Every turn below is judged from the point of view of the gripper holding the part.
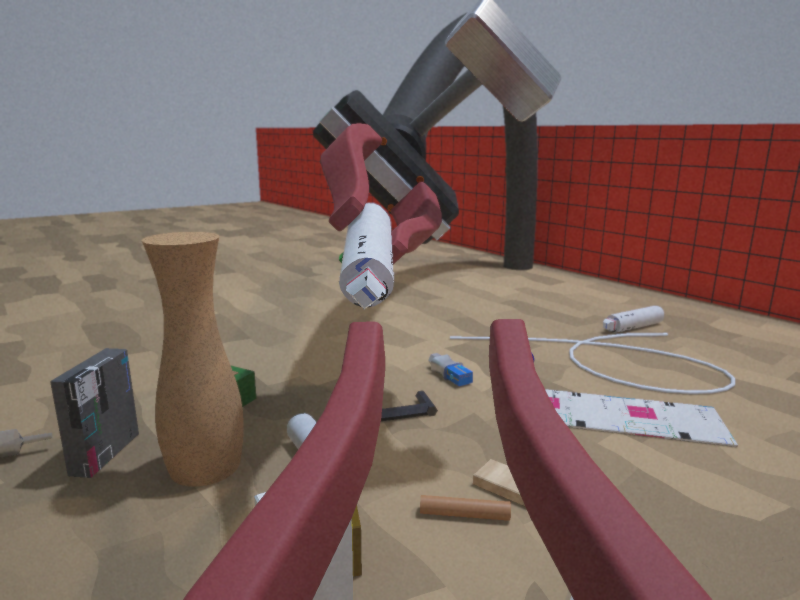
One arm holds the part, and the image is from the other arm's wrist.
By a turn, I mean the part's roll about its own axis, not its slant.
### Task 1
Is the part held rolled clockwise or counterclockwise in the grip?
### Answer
Counterclockwise
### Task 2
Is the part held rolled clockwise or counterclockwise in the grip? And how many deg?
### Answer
Counterclockwise, 6°
